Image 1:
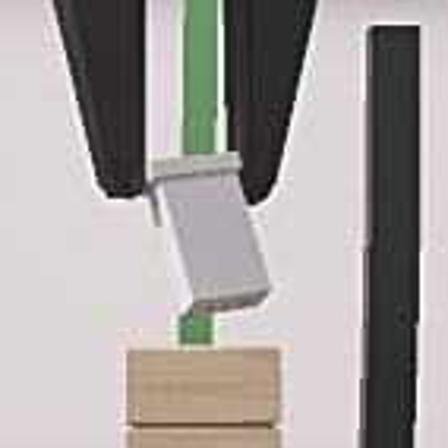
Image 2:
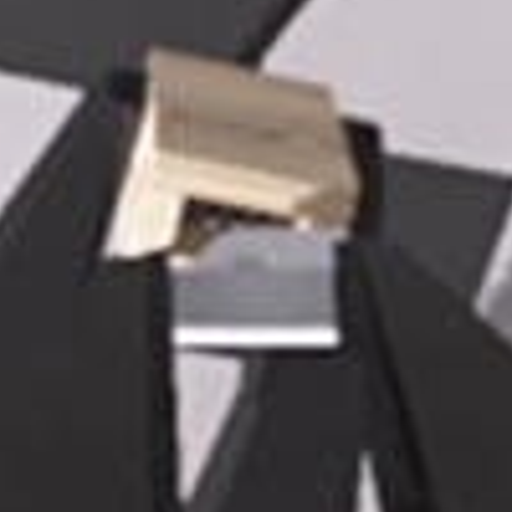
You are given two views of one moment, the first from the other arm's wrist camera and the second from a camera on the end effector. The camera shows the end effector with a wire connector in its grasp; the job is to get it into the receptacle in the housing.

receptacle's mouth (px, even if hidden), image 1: (201, 350)
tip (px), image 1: (227, 305)
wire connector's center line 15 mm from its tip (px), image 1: (191, 180)
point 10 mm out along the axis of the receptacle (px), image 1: (200, 256)
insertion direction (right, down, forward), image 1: [0.00, 0.97, -0.25]
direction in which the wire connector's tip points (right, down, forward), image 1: [0.24, 0.87, -0.43]
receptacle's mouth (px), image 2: (239, 237)
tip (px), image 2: (283, 261)
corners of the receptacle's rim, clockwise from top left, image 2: (183, 193), (311, 218), (293, 280), (167, 255)
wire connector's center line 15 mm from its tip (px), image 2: (256, 300)
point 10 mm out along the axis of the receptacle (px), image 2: (246, 295)
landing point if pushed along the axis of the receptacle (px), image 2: (279, 234)
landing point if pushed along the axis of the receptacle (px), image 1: (228, 350)

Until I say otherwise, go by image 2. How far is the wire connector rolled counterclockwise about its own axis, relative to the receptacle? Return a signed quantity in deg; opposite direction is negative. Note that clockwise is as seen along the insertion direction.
16

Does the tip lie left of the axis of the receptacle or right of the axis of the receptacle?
right

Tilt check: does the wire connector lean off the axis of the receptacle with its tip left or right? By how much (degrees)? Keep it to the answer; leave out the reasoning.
right, 9 degrees

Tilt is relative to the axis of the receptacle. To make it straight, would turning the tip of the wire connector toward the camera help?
Yes

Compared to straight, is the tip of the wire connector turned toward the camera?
No

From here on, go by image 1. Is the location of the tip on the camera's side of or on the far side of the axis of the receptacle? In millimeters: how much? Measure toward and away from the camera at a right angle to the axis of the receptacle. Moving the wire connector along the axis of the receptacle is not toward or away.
far side, 1.1 mm

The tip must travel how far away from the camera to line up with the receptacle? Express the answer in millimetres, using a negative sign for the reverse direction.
-1.1

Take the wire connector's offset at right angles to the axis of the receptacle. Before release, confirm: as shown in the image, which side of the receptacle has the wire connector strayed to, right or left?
Right

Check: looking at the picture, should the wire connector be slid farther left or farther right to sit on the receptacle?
Farther left
